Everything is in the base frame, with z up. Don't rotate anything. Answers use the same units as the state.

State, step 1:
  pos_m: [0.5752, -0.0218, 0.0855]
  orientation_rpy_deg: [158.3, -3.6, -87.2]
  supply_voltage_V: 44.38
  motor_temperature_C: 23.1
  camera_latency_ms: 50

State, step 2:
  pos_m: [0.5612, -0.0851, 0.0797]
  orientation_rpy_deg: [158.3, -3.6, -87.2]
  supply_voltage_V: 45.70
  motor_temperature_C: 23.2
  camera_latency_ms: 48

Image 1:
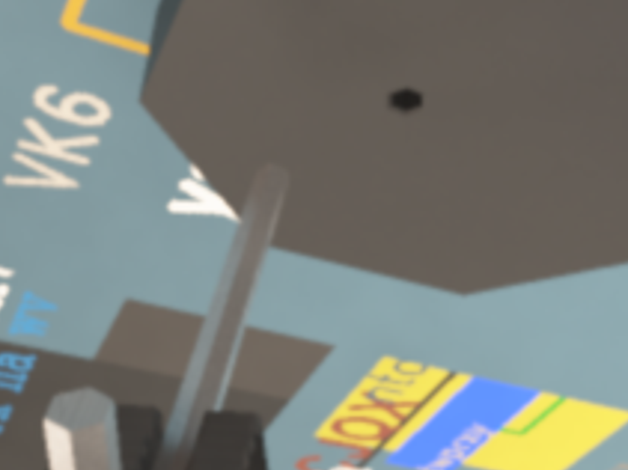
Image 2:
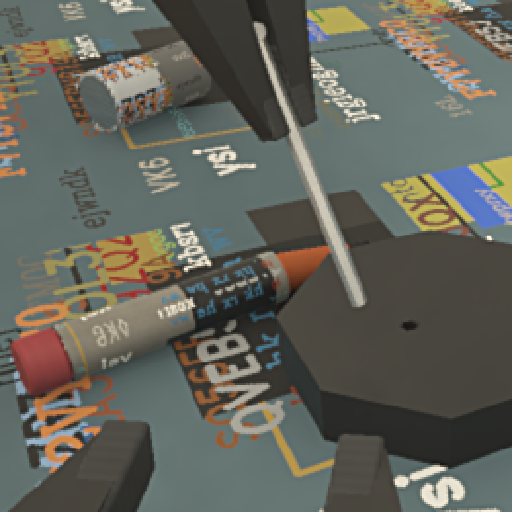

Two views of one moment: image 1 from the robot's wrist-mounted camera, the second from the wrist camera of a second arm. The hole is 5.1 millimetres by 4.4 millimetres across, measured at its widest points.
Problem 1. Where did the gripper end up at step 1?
[0.5752, -0.0218, 0.0855]
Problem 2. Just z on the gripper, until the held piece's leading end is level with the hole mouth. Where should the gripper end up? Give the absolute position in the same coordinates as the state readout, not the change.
[0.5612, -0.0851, 0.0643]
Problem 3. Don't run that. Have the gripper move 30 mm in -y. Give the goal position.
[0.5612, -0.1151, 0.0797]
